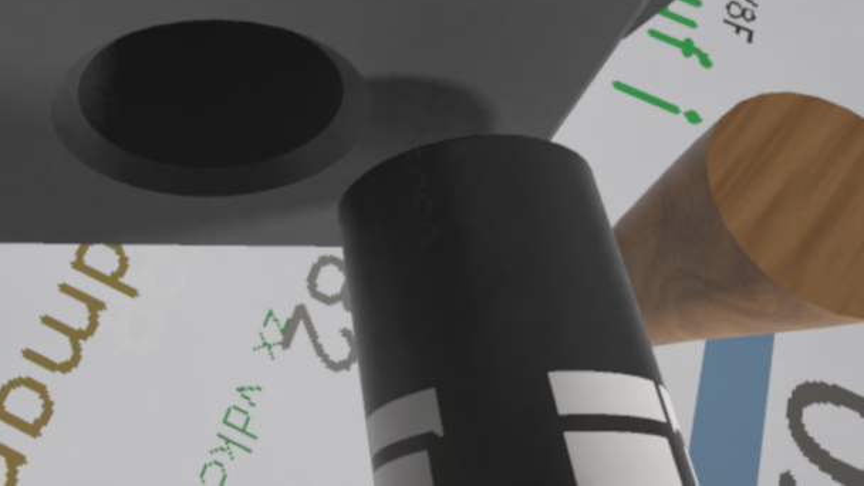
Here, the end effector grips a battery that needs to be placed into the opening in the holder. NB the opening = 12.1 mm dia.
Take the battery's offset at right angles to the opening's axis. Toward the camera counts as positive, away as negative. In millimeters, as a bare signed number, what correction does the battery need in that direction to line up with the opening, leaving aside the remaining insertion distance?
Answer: 2.4

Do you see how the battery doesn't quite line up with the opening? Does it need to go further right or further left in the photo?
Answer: It needs to go further left.
